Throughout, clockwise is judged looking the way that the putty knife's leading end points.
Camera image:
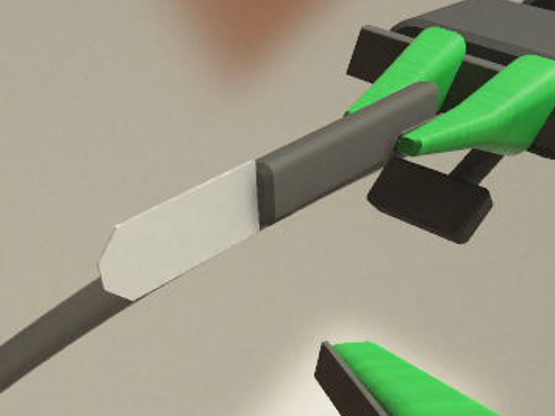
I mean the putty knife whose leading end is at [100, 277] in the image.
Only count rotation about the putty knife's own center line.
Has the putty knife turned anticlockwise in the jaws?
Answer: no
